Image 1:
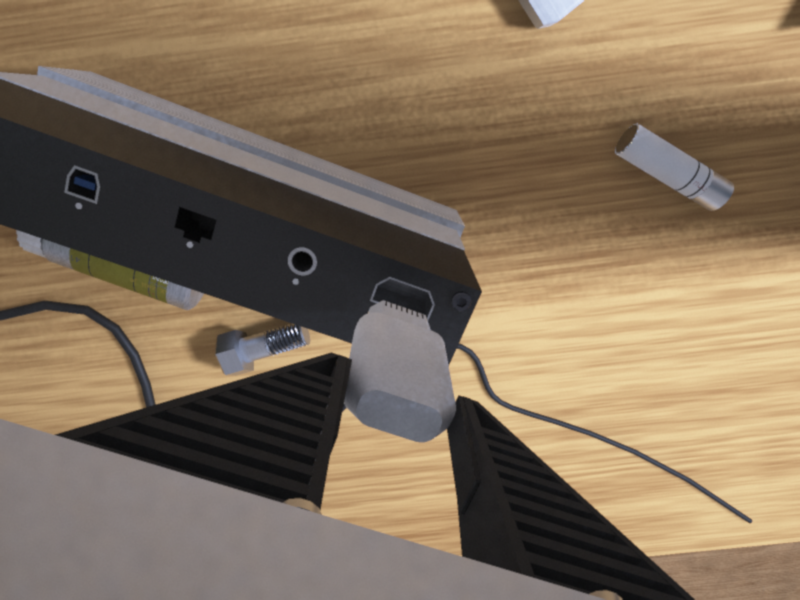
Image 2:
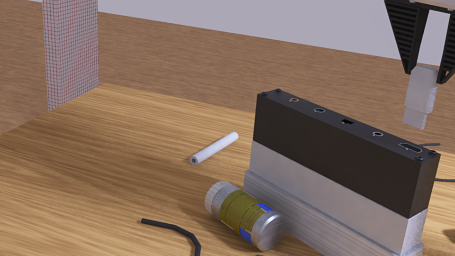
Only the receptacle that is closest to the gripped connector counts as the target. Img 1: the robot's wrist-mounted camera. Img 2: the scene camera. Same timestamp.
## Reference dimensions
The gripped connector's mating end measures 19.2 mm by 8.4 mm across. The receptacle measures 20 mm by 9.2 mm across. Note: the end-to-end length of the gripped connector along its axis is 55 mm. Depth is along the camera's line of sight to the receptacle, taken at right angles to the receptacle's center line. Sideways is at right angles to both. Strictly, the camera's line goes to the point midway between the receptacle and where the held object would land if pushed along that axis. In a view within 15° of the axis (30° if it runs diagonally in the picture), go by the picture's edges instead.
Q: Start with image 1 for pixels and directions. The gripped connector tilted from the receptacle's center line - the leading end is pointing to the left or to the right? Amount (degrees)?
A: 0°
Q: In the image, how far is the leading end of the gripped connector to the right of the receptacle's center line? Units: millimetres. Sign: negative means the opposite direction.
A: -1.7
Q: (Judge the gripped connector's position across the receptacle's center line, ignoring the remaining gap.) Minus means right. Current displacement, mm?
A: 1.7 mm
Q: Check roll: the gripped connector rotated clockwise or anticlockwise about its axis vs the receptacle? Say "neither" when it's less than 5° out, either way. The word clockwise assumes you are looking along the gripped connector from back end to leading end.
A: neither
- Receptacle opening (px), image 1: (404, 297)
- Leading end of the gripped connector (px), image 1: (399, 319)
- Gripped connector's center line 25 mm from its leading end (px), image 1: (399, 355)
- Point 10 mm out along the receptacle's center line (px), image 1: (404, 307)
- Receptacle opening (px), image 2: (411, 147)
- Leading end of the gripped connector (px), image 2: (414, 125)
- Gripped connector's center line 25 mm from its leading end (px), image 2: (419, 99)
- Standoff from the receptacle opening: 21.6 mm
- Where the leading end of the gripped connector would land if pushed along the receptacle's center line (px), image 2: (409, 146)
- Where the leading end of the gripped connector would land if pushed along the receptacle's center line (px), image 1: (399, 296)
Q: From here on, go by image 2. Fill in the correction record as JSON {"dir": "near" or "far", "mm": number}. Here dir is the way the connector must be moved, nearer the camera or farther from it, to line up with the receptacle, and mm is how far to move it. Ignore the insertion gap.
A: {"dir": "near", "mm": 0.7}
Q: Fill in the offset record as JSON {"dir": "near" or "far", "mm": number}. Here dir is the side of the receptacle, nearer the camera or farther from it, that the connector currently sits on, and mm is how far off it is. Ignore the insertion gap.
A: {"dir": "far", "mm": 0.7}
